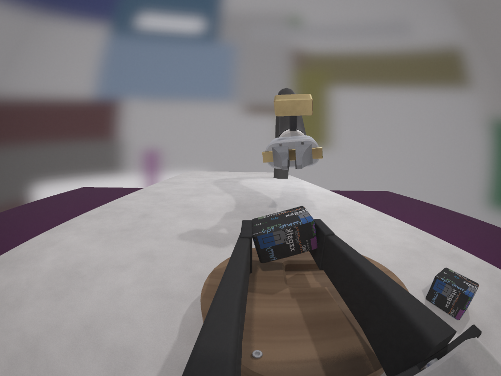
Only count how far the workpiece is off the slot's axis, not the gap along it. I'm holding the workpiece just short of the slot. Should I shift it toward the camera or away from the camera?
I should shift it toward the camera.

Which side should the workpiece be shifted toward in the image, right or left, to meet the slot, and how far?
Right, 24 mm

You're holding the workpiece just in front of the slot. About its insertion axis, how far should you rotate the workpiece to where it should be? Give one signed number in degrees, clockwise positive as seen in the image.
+4°

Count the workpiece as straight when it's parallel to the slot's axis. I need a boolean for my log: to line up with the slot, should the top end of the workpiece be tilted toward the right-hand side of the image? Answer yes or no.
yes

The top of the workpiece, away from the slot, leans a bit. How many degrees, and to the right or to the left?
14° to the left

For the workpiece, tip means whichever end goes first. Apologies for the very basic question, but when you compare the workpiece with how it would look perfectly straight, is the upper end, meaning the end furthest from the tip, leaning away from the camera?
No

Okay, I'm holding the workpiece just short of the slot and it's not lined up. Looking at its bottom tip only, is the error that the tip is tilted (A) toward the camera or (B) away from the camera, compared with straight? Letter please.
B
